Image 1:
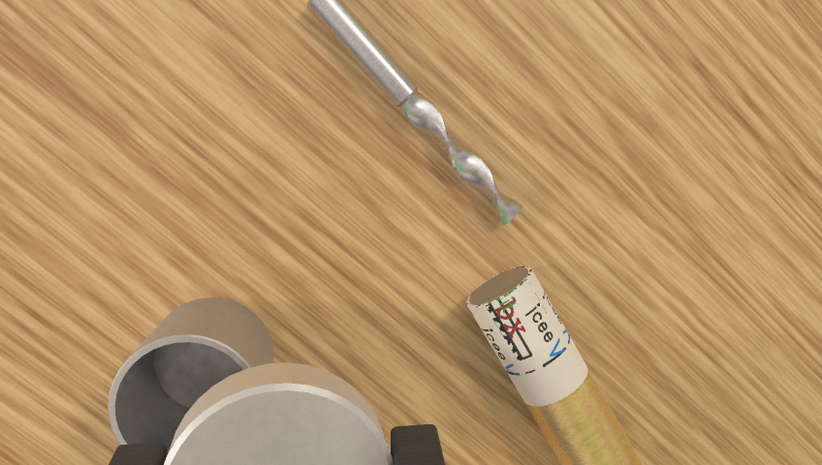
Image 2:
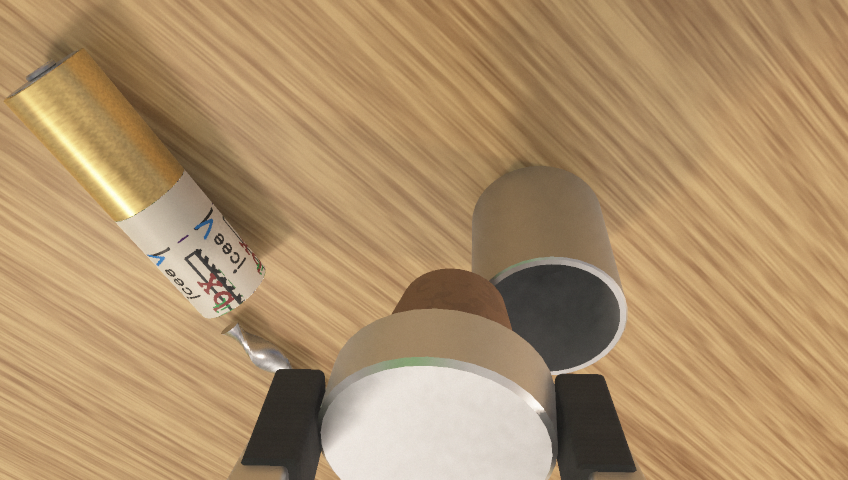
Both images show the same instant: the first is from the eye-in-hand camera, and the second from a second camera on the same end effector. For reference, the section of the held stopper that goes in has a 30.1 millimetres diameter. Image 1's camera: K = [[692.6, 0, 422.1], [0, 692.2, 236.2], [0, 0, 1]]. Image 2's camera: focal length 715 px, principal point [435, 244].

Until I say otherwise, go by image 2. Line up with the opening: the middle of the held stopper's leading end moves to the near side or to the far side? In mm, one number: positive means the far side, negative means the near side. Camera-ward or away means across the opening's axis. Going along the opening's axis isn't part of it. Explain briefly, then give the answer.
Image 2: leading end at [453, 310], opening at [548, 320]
Image 1: leading end at [280, 418], opening at [186, 407]
Let g be the gap along the axis, d the offset away from image 2's camera, and s the offset to the right in image 2
s ≈ -20.7 mm
In image 2 it looks -4.4 mm out along the axis: 0.66 g + 0.75 d + 0.07 s = -4.4
In image 1 it looks -6.0 mm out along the axis: 0.39 g - 0.76 d + 0.52 s = -6.0
Solving: g = 1.7 mm, d = -5.4 mm
Answer: 5.4
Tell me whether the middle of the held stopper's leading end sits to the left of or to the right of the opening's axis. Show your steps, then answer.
Leading end at [453, 310], opening at [548, 320]
Gap along the axis ≈ 1.8 mm
Pushed straight in, it lands at [453, 305]
Its miss has a component of 94.6 px left
Scale that way ≈ 4.58 px/mm
Offset = 94.6 / 4.58 = 20.7 mm
Answer: left
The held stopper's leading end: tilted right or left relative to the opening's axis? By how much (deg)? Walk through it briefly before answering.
Leading end at [453, 310]
30 mm back along its center line: [439, 416]
If it were straight, that would be at [448, 416]
The difference has a component of 9.2 px left
At about 5.48 px/mm, that's 9.2 / 5.48 = 1.7 mm
Its tail end leans asin(1.7 / 30) = 3° that way, so its leading end points right
Answer: 3° right
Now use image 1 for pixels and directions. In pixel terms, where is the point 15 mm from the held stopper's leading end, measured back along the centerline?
[280, 445]
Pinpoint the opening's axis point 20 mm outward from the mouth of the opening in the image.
[167, 444]
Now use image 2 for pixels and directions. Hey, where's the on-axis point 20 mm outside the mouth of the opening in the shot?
[557, 387]
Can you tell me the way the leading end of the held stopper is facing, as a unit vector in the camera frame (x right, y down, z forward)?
[0.10, -0.56, 0.82]
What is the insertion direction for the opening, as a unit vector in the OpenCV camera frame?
[0.05, -0.57, 0.82]
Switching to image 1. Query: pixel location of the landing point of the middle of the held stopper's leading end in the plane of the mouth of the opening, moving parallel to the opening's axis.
[280, 415]
